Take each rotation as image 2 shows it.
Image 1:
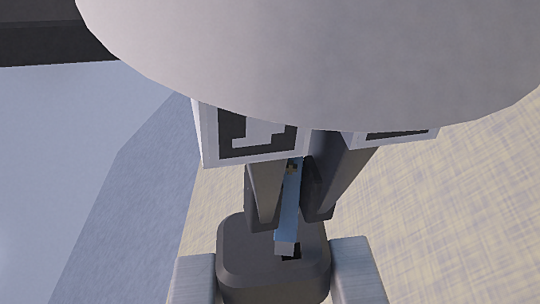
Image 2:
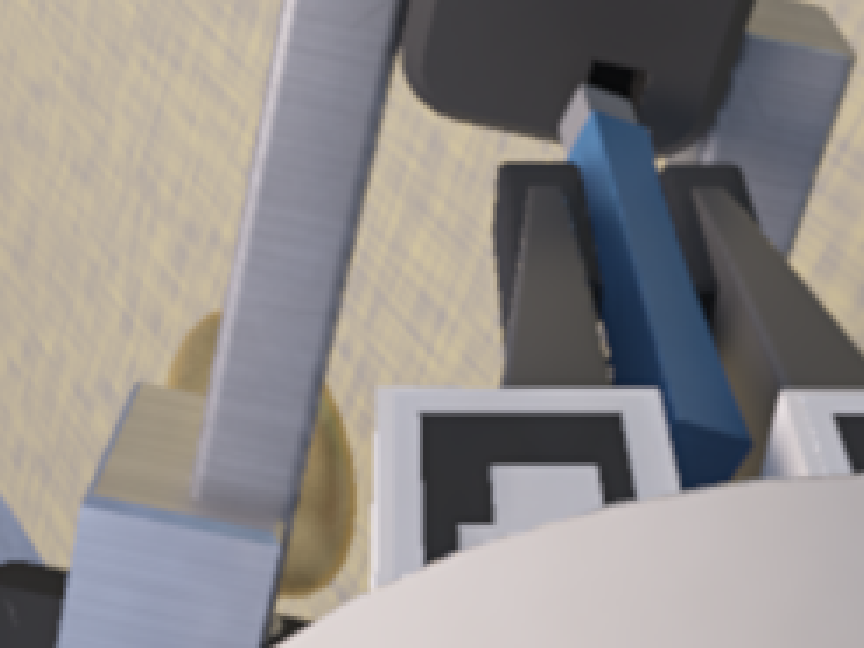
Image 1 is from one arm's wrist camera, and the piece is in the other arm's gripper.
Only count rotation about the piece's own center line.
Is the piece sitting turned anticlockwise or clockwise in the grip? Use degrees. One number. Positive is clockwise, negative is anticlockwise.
20
